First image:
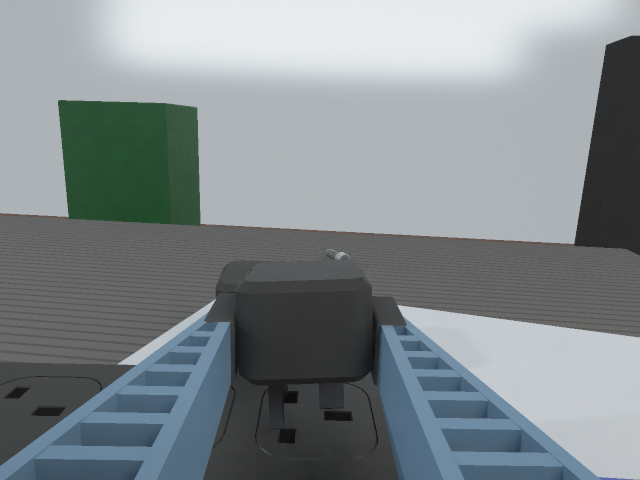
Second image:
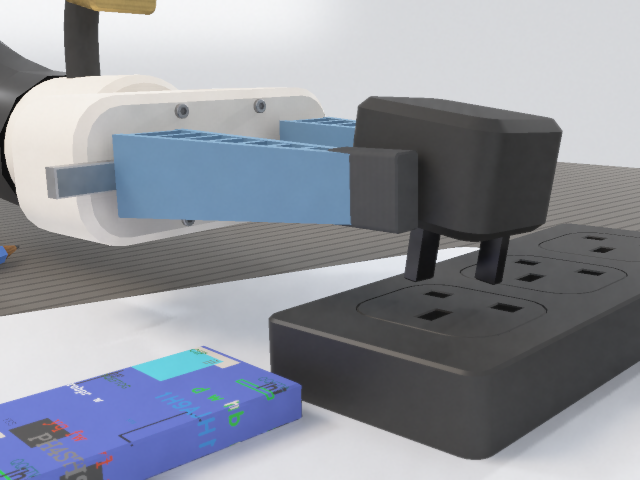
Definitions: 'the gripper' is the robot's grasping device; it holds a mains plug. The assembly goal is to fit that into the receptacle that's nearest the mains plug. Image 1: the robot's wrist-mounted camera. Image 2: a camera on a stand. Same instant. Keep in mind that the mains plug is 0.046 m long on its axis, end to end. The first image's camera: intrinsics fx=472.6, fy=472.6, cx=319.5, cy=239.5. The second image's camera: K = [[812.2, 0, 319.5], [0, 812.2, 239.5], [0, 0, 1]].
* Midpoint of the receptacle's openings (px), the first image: (316, 415)
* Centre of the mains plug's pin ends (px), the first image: (308, 407)
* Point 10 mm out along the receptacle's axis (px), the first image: (317, 389)
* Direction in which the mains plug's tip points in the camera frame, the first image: [0.03, 0.99, 0.10]
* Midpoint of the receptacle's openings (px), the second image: (450, 308)
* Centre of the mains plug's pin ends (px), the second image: (435, 275)
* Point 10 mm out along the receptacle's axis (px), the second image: (450, 271)
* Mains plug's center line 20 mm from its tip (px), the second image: (446, 204)
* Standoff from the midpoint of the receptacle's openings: 7 mm
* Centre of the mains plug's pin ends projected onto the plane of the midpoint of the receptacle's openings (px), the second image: (434, 301)
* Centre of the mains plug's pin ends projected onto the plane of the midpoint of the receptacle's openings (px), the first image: (308, 427)

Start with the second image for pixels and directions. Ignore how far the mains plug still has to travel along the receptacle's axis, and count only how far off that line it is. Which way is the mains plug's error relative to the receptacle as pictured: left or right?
Left

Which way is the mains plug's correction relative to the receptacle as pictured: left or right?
Right

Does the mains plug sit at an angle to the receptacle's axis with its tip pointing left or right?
Left

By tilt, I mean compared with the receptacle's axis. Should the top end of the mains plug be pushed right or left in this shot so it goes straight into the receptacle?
Left.

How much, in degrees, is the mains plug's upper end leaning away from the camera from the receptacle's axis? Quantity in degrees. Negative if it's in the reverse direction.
-2

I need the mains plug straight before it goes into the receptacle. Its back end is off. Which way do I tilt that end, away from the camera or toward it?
Away from the camera.

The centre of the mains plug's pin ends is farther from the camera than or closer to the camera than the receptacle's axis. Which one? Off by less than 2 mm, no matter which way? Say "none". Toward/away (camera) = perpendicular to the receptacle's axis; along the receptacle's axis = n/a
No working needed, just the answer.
Farther

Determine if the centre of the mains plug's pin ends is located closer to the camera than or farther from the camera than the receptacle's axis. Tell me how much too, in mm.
6 mm farther

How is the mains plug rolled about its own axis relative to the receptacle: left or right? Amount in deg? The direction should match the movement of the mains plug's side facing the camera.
0°
